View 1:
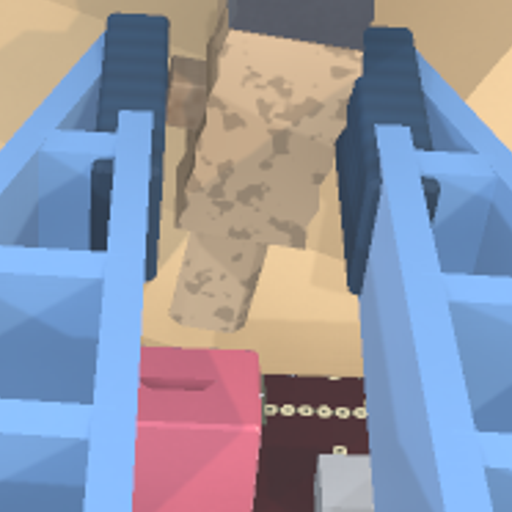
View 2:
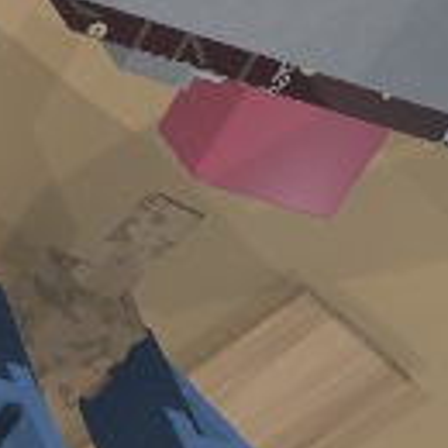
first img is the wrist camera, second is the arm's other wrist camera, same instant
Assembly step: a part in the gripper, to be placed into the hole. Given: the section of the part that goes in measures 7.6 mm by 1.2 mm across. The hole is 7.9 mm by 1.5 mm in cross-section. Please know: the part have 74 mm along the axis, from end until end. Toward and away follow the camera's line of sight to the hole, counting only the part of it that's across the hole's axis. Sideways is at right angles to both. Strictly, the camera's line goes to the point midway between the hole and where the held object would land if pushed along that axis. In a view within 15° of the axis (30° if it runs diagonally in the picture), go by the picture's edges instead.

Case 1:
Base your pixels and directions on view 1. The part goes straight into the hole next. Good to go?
No. Tilt the part's back end 9° left and 6° towards the camera, pivoting on its leading end. Move the part 2.6 mm left and 2.0 mm towards the camera. Then slide it straight in.
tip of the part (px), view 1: (205, 325)
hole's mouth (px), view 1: (176, 384)
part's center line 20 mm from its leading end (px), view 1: (251, 164)
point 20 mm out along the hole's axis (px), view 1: (182, 243)
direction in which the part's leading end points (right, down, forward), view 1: [-0.14, 0.79, 0.60]
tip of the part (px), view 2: (180, 205)
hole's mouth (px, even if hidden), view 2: (240, 173)
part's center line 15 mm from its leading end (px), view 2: (96, 289)
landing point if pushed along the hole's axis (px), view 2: (211, 157)
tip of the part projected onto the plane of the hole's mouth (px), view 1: (203, 370)
